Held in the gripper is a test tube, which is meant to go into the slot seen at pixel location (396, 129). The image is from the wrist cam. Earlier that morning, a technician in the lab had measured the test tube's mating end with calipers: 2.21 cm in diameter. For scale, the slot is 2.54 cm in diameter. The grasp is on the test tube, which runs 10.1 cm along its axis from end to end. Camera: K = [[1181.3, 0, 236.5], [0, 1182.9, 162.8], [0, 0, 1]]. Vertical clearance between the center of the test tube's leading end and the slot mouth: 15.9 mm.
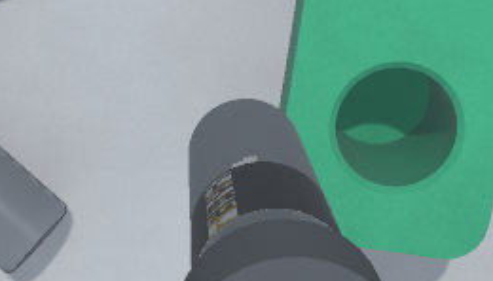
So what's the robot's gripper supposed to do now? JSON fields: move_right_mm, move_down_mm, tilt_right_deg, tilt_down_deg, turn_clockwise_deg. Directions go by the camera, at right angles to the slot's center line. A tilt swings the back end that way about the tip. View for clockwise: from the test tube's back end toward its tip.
{"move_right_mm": 31.3, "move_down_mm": -1.8, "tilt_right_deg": -4, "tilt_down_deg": -2, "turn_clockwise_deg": 0}
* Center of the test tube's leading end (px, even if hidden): x=244, y=153
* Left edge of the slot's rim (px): x=335, y=128
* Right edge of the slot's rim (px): x=458, y=129
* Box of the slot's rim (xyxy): [335, 68, 458, 188]
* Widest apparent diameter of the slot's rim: 123 px
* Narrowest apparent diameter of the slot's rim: 118 px
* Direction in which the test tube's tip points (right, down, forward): [-0.05, -0.25, 0.97]
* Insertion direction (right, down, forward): [0.03, -0.22, 0.97]
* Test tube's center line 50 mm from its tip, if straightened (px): x=237, y=223
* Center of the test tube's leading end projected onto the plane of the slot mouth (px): x=246, y=136
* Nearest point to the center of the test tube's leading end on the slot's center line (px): x=405, y=145
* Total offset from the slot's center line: 31.3 mm
